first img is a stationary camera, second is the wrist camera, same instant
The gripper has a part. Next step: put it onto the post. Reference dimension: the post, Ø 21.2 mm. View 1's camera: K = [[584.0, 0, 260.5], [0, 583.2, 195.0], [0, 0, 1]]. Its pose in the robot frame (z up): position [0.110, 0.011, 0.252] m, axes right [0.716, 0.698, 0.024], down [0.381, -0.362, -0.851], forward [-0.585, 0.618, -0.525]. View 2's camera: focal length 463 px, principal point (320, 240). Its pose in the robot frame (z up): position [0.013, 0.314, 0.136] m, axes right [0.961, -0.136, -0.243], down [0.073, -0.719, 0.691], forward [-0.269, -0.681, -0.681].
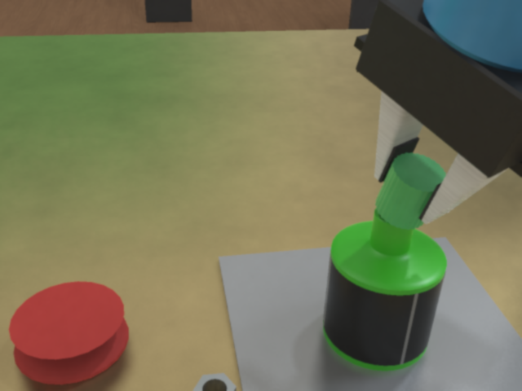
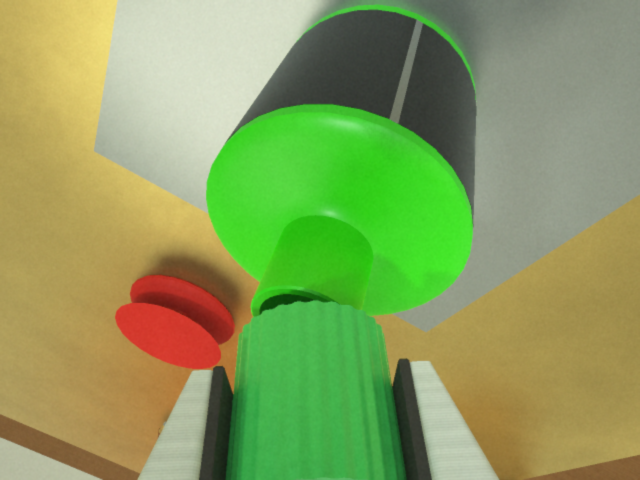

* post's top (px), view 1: (395, 213)
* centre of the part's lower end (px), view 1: (400, 209)
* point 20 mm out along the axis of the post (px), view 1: (400, 180)
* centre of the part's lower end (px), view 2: (311, 343)
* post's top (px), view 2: (302, 323)
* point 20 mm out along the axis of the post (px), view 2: (269, 422)
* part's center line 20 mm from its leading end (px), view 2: (315, 456)
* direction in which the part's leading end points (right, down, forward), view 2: [-0.04, -0.73, 0.68]
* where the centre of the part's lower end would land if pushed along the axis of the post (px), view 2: (316, 325)
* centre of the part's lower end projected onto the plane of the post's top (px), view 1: (399, 215)
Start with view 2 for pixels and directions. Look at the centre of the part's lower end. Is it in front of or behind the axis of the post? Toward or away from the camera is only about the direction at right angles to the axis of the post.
in front
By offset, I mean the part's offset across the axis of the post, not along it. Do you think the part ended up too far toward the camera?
Yes
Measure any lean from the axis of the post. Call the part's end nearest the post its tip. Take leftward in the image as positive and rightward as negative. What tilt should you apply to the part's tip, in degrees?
-16°
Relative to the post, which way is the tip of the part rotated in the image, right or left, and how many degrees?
Left, 16 degrees
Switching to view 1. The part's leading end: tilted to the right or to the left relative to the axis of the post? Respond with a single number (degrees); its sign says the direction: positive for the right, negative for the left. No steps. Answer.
-12
